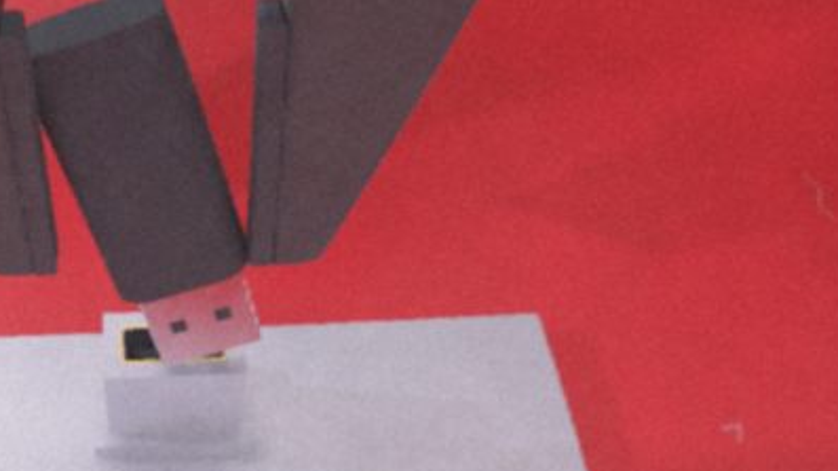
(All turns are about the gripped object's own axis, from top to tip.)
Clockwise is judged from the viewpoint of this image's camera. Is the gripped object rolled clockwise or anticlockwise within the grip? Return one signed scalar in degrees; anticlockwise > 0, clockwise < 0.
2
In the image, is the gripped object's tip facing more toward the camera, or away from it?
Away
